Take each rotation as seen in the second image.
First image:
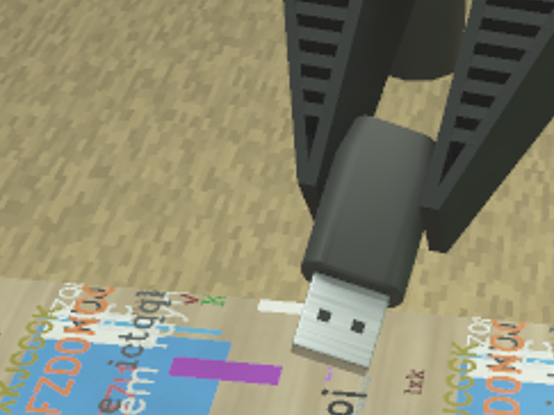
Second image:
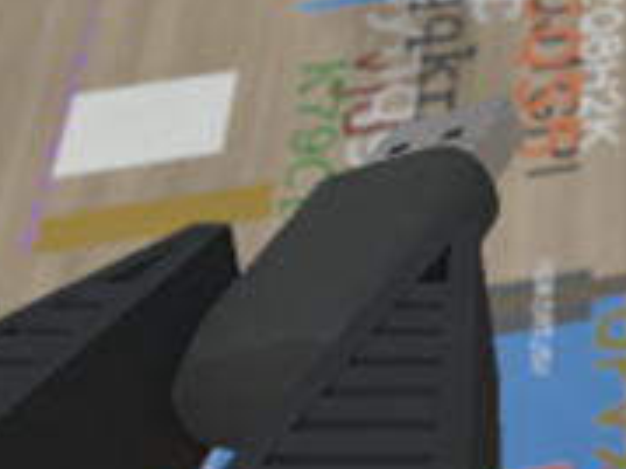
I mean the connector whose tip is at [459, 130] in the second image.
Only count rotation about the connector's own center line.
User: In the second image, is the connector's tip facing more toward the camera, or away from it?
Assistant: away
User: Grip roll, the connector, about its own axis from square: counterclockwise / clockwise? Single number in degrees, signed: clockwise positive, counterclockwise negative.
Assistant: -17
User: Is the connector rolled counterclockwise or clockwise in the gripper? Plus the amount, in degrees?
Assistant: counterclockwise, 17°
